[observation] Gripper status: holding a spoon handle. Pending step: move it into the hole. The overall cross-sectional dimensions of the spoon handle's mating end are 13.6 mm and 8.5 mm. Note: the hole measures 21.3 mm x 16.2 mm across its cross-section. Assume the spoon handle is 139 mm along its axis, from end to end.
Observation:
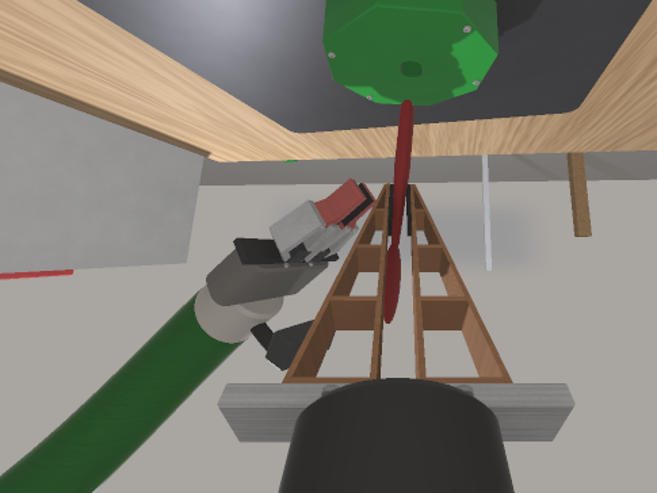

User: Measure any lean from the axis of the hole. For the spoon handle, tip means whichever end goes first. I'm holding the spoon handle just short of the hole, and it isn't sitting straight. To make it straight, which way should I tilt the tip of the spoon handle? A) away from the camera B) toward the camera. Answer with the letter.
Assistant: B
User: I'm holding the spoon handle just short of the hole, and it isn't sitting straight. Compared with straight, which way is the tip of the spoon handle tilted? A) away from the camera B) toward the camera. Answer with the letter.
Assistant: A
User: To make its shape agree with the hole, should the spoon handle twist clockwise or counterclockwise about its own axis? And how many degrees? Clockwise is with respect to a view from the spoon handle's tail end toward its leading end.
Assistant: Hard to tell from this view: somewhere between 8.0° clockwise and 23.0° counterclockwise. I'd look again from closer, or from another side.
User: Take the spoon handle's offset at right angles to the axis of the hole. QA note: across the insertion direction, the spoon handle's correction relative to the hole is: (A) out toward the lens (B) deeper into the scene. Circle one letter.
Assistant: B
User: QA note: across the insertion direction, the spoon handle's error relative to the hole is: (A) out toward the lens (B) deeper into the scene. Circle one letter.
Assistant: A
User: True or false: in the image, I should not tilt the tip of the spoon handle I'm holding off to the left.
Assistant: False
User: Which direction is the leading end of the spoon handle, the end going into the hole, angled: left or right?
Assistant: right
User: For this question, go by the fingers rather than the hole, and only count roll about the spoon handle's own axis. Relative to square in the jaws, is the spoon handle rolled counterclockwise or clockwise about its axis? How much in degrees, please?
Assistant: Hard to tell from this view: probably between 3.0° clockwise and 28.0° counterclockwise. I'd look again from closer, or from another side.
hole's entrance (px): (411, 69)
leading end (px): (408, 103)
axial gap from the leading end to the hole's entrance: 29.7 mm
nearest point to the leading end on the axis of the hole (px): (410, 107)
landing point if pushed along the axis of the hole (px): (408, 64)
